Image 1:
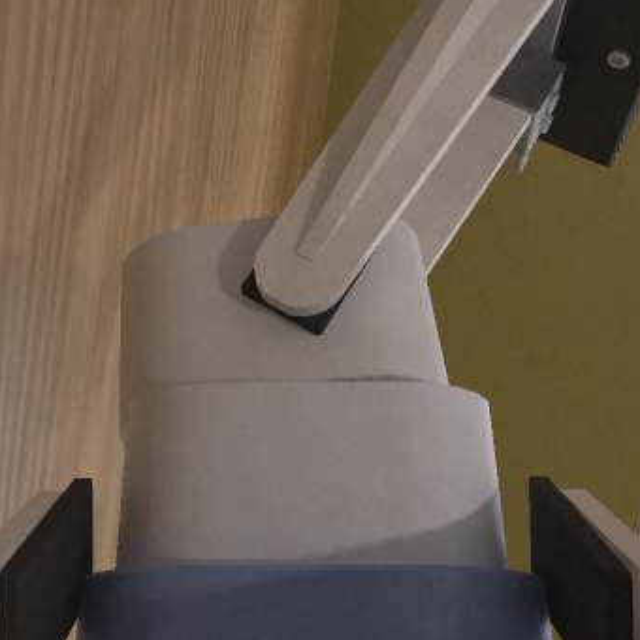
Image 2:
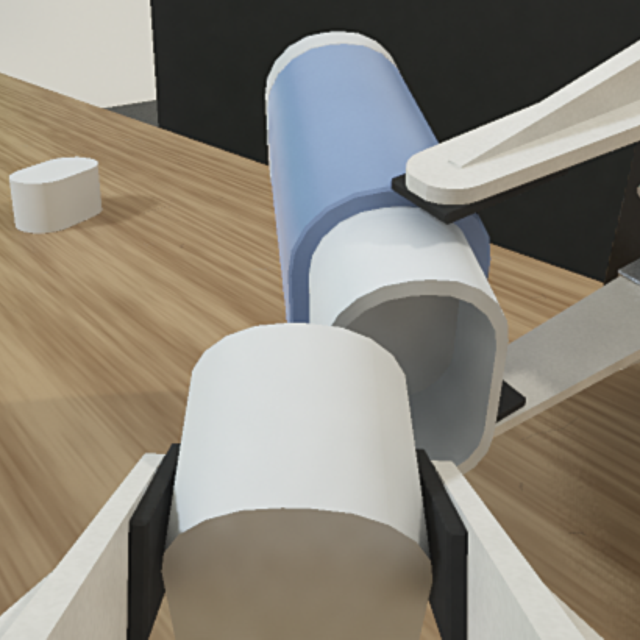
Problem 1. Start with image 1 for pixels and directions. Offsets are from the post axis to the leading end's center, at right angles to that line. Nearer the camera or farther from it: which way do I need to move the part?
Nearer the camera.

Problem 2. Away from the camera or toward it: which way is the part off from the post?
away

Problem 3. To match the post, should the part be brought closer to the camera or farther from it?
Closer

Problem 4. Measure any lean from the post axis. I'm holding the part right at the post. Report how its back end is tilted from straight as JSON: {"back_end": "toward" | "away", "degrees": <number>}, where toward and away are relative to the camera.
{"back_end": "away", "degrees": 6}

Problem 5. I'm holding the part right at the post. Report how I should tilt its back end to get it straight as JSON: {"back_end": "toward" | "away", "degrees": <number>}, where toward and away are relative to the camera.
{"back_end": "toward", "degrees": 6}

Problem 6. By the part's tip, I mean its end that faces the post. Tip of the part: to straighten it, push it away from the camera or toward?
Away

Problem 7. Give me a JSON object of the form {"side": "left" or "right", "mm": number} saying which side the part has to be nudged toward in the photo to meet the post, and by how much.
{"side": "right", "mm": 3.1}

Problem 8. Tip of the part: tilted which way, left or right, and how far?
5° to the right

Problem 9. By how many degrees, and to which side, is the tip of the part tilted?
5° to the right

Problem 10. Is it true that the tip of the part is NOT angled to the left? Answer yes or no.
yes
